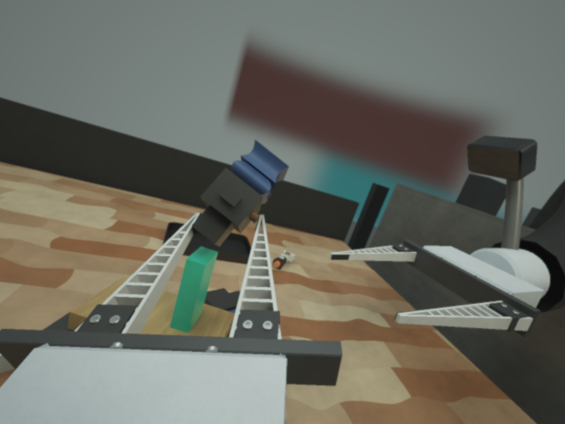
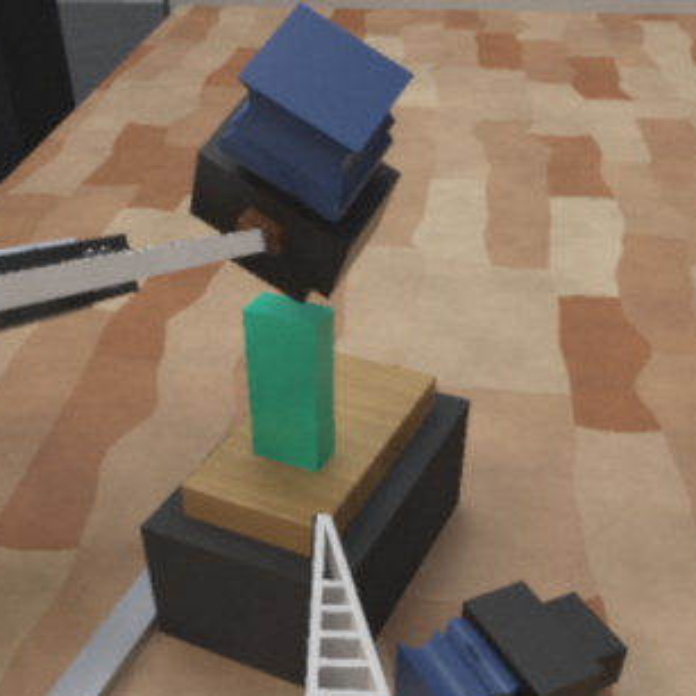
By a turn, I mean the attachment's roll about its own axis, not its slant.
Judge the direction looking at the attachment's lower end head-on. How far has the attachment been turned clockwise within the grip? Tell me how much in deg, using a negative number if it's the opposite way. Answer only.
11.3
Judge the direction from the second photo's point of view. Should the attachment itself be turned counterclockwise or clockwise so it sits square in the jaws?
Clockwise
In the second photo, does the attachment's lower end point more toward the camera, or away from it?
Away
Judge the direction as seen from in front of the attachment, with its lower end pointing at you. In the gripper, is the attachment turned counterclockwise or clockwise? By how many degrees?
11.3 degrees clockwise
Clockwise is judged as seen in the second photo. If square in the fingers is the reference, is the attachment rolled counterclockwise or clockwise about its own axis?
Counterclockwise
